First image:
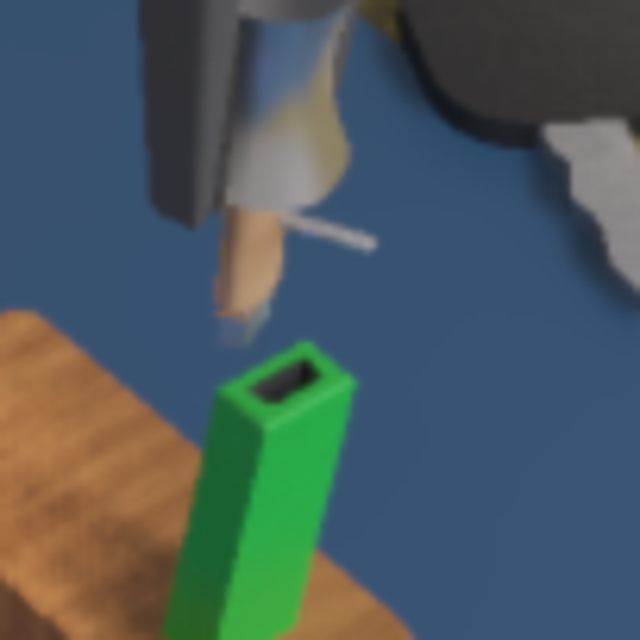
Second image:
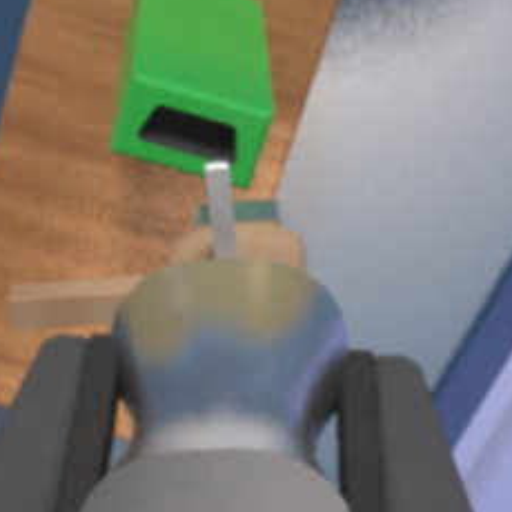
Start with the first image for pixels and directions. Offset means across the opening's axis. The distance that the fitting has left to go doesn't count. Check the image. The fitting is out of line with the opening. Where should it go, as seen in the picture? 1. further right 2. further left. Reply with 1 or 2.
1
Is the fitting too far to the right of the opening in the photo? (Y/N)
N
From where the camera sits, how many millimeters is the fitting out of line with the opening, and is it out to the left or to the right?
4 mm, to the left
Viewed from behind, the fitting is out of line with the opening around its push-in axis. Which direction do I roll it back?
Clockwise
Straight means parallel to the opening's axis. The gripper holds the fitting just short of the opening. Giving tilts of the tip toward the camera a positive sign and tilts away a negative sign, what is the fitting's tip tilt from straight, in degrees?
+5°
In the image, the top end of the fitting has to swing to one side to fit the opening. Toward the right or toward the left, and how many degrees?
Toward the right, 6°
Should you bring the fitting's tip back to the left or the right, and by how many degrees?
The left, 6°
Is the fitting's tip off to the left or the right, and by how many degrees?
The right, 6°
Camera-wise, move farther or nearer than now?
Farther
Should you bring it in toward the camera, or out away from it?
Out away from it
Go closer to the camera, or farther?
Farther.
